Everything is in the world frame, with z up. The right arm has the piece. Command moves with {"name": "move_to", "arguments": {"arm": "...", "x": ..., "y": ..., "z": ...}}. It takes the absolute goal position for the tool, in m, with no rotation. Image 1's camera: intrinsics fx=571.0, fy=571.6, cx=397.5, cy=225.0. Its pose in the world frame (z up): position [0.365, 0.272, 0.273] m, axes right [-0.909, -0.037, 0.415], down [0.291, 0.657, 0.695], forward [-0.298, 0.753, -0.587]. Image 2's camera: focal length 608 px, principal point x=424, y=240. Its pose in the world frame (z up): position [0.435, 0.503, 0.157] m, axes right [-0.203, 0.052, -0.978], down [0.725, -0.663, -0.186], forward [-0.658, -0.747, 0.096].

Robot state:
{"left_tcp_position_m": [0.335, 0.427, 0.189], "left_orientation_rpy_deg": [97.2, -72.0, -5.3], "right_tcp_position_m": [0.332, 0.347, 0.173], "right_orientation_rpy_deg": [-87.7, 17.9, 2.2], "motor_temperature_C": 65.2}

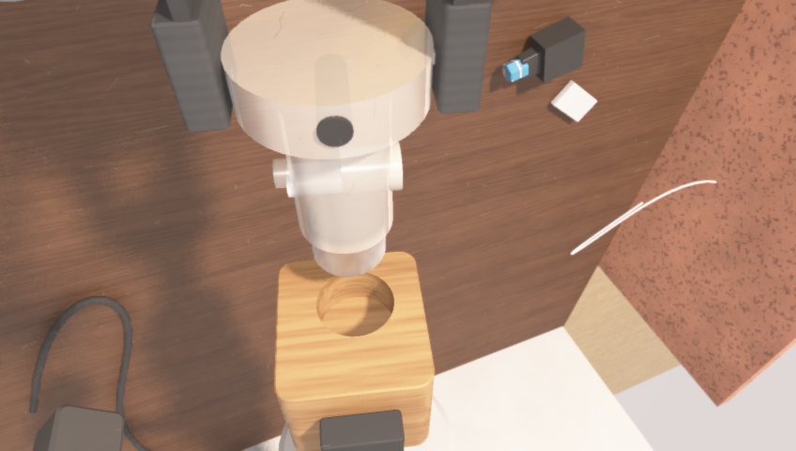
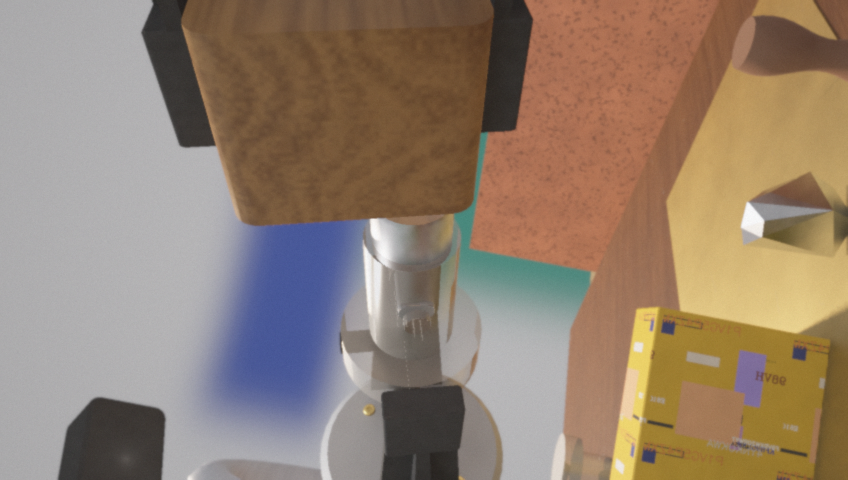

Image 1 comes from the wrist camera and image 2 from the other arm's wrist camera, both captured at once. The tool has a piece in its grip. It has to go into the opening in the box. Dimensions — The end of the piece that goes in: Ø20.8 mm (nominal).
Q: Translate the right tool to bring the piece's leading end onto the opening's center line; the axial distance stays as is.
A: {"name": "move_to", "arguments": {"arm": "right", "x": 0.334, "y": 0.347, "z": 0.181}}
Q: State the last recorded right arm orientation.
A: [-87.7, 17.9, 2.2]
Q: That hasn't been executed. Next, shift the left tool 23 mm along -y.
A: {"name": "move_to", "arguments": {"arm": "left", "x": 0.335, "y": 0.404, "z": 0.189}}
